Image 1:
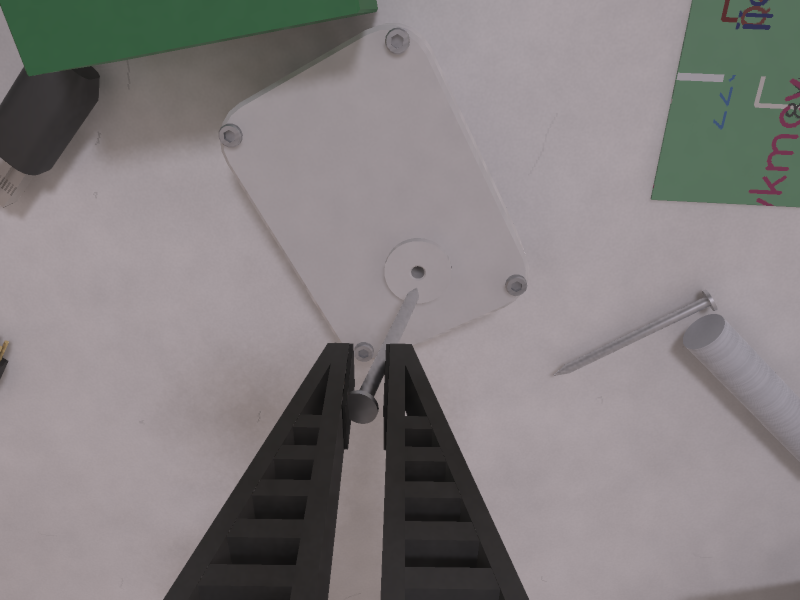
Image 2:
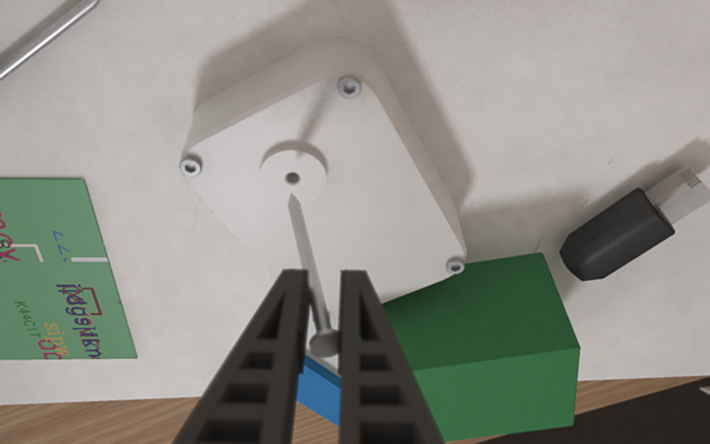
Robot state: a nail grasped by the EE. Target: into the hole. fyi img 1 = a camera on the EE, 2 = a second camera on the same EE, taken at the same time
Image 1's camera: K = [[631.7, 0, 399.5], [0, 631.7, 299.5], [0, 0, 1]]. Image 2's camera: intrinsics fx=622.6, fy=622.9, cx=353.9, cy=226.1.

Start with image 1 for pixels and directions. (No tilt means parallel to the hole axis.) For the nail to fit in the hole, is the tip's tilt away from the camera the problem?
No

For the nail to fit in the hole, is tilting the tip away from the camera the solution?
Yes

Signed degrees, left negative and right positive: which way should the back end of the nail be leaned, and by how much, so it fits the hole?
+10°

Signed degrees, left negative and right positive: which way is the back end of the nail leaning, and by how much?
-10°

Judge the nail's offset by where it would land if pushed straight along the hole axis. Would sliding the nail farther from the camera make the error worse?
Yes
